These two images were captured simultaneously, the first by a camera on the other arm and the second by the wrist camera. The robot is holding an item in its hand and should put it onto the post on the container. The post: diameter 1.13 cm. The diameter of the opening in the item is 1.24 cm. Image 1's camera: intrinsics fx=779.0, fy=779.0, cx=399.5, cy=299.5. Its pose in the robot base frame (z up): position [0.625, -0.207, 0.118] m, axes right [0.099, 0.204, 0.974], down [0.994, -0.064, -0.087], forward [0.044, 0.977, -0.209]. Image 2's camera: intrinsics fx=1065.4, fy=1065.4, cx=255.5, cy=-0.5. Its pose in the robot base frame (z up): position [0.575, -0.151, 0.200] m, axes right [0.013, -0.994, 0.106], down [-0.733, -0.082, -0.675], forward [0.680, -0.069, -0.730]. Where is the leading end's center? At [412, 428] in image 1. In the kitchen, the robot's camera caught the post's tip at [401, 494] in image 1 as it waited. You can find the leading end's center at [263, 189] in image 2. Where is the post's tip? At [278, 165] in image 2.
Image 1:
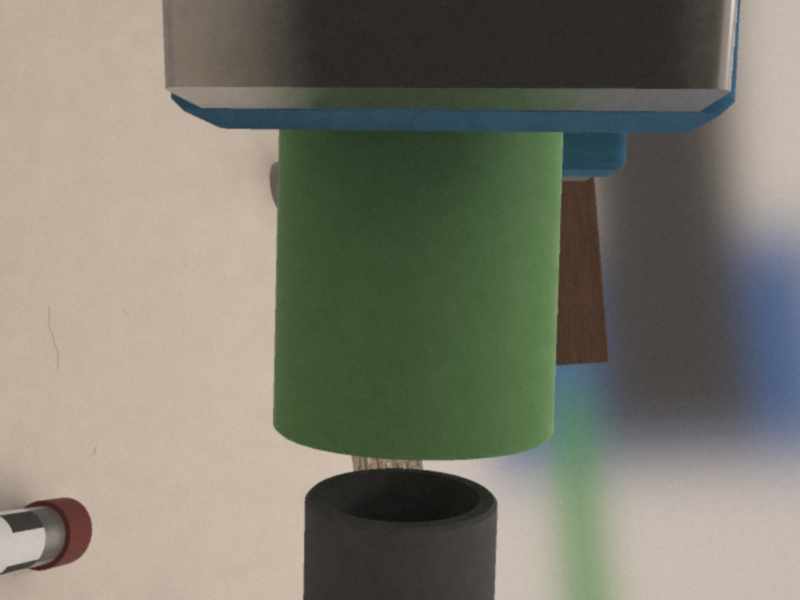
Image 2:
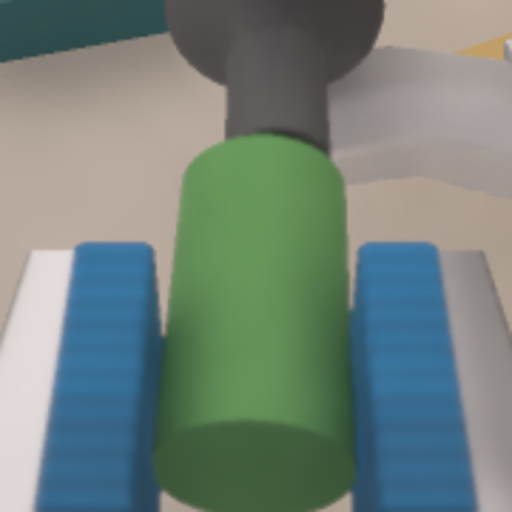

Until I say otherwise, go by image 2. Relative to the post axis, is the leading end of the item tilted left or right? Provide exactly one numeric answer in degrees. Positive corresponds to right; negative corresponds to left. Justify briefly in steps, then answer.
Leading end at [263, 189]
20 mm back along its center line: [256, 366]
If it were straight, that would be at [264, 366]
The difference has a component of 7.9 px left
At about 11.4 px/mm, that's 7.9 / 11.4 = 0.7 mm
Its back end leans asin(0.7 / 20) = 2° that way, so its leading end points right
=> +2

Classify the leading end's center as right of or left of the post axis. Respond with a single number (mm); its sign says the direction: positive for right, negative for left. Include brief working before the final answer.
Leading end at [263, 189], post at [278, 165]
Gap along the axis ≈ 3.6 mm
Pushed straight on, it lands at [263, 162]
Its miss has a component of 14.7 px left
Scale that way ≈ 9.54 px/mm
Offset = 14.7 / 9.54 = 1.5 mm
=> -1.5

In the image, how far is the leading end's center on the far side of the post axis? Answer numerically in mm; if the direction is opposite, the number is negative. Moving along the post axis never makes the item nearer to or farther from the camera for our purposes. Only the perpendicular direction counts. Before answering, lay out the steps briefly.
Image 2: leading end at [263, 189], post at [278, 165]
Image 1: leading end at [412, 428], post at [401, 494]
Let g be the gap along the axis, d the offset away from image 2's camera, and s the offset to the right in image 2
s ≈ -1.5 mm
In image 2 it looks 2.4 mm out along the axis: 0.75 g + 0.66 d + 0.01 s = 2.4
In image 1 it looks 0.6 mm across the axis (right is positive): -1.0 d - 0.07 s = 0.6
Solving: g = 3.7 mm, d = -0.5 mm
=> -0.5
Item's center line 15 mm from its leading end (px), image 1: [419, 180]
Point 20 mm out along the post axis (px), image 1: [409, 152]
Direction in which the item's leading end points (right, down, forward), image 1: [-0.03, 1.00, 0.04]
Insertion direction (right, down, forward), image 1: [-0.02, 1.00, 0.07]
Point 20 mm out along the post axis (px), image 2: [281, 333]
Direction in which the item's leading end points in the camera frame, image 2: [0.03, -0.64, 0.76]
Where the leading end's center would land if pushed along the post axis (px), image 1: [411, 486]

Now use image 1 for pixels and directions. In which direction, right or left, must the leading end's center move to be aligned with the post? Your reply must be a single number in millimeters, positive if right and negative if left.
-0.6
